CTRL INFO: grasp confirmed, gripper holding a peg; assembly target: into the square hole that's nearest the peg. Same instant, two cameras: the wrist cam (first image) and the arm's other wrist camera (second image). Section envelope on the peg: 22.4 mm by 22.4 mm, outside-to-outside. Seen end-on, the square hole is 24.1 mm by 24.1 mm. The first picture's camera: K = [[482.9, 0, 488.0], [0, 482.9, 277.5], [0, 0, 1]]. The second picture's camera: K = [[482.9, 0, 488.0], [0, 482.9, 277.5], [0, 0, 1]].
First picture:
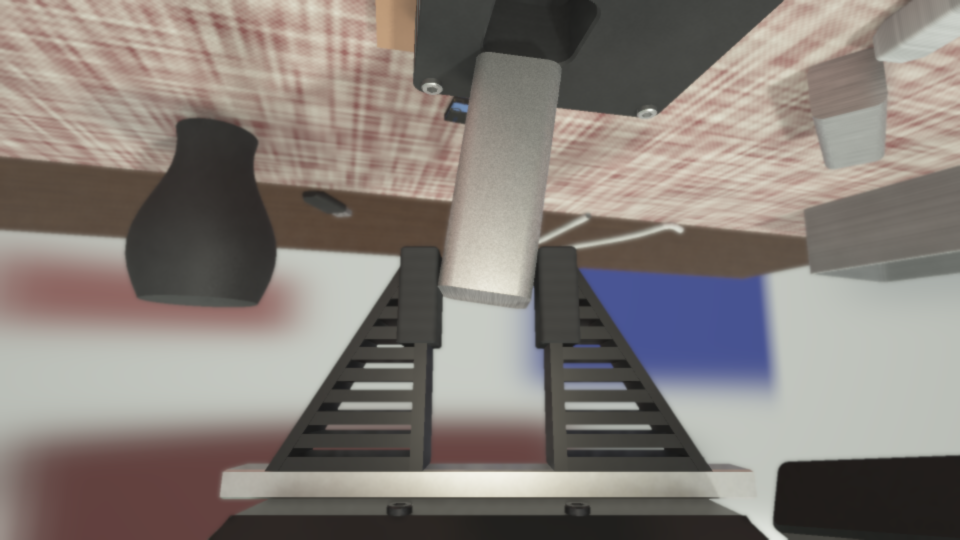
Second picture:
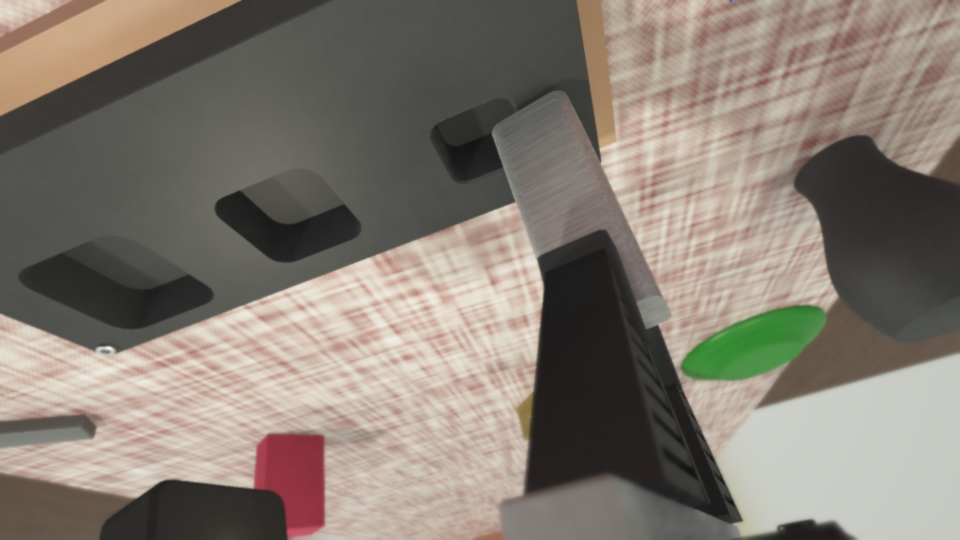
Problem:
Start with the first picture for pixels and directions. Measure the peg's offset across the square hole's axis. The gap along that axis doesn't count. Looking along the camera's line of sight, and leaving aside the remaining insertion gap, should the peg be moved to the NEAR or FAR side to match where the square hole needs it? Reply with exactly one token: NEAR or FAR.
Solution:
NEAR
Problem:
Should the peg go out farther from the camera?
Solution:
No
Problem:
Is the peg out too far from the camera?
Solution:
Yes
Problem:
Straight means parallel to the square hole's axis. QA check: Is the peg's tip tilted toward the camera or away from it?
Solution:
The tip is tilted 2° away from the camera.
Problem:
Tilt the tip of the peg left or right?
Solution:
Left
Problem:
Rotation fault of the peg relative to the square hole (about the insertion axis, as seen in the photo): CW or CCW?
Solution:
CCW
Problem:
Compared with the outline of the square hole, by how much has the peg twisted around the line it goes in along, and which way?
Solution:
Anticlockwise, 12°.
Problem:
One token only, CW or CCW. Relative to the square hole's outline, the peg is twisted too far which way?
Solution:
CCW
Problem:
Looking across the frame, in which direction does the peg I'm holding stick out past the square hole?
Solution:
To the left.
